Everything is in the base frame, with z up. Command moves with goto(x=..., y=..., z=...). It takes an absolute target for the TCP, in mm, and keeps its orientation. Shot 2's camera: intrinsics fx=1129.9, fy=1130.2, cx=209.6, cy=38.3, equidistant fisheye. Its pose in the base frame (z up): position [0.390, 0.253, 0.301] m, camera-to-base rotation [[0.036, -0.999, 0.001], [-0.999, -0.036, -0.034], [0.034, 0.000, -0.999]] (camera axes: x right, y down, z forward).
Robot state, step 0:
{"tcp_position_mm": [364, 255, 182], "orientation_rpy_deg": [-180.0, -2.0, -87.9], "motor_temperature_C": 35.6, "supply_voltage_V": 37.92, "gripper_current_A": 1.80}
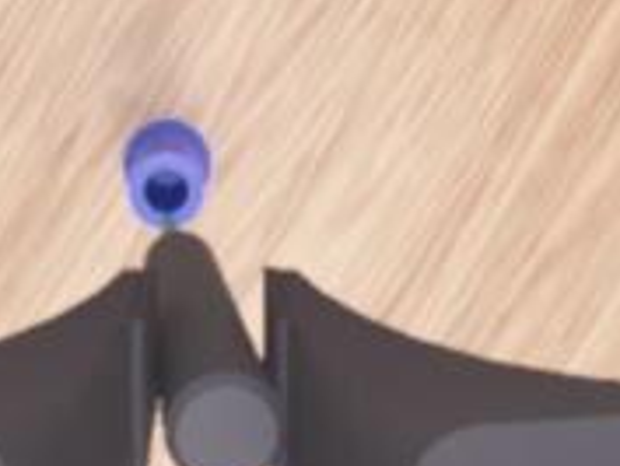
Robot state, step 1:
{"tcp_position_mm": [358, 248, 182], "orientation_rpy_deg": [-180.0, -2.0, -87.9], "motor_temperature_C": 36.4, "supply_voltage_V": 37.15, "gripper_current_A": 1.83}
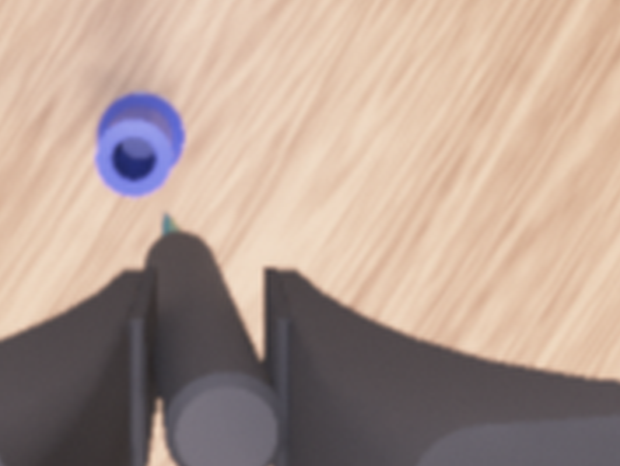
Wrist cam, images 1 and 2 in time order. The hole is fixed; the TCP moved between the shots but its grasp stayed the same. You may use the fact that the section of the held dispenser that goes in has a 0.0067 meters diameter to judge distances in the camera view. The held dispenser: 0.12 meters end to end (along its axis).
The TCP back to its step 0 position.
goto(x=364, y=255, z=182)
